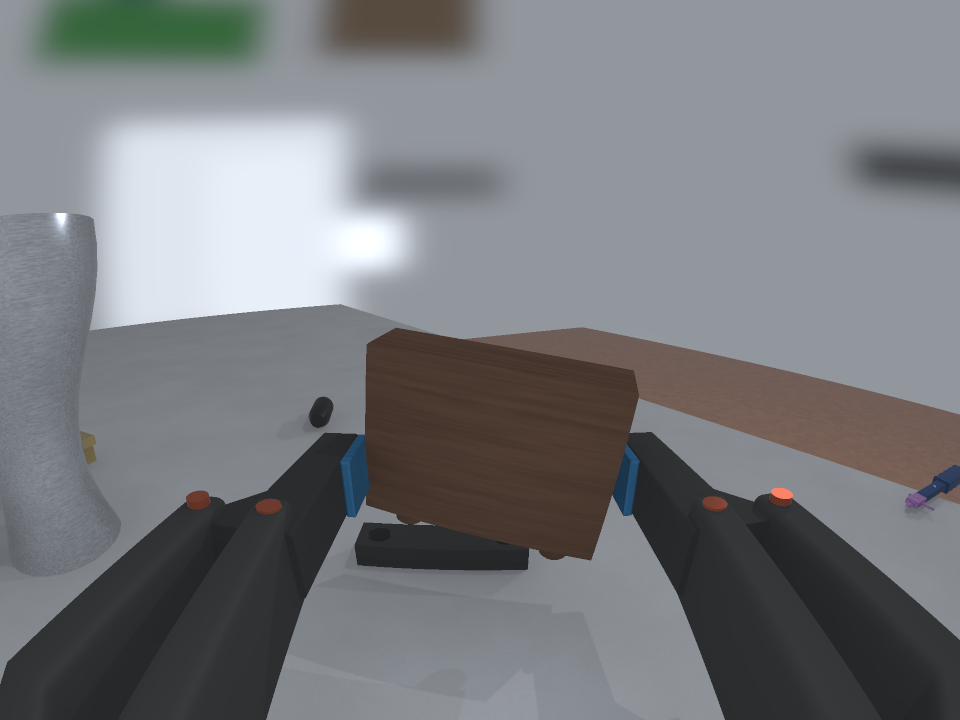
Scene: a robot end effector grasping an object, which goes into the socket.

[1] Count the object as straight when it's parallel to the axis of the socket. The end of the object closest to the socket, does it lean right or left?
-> It leans left.

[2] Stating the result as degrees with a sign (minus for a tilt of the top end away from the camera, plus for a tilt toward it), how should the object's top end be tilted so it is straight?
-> -7°

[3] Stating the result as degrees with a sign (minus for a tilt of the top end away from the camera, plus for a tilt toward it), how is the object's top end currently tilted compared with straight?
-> +7°

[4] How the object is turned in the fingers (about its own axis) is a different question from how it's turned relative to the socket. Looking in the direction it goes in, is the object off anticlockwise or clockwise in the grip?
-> clockwise

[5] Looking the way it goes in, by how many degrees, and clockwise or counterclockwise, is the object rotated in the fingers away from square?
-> It's rotated 14° clockwise away from square.

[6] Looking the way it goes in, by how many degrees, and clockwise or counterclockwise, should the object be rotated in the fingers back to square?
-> It should be rotated 14° counterclockwise back to square.

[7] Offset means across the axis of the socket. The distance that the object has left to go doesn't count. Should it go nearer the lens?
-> No

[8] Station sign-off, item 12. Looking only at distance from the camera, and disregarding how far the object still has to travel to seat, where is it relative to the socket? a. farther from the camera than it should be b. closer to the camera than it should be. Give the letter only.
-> b

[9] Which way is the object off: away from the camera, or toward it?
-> toward

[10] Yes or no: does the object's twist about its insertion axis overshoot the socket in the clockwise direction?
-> Yes

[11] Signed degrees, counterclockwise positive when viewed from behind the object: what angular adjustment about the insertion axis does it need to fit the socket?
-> +14

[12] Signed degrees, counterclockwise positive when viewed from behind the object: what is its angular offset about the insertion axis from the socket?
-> -14

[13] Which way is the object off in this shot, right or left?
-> It's off to the right.

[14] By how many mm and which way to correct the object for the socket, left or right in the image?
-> 10.9 mm left

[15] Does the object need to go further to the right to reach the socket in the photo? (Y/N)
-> N
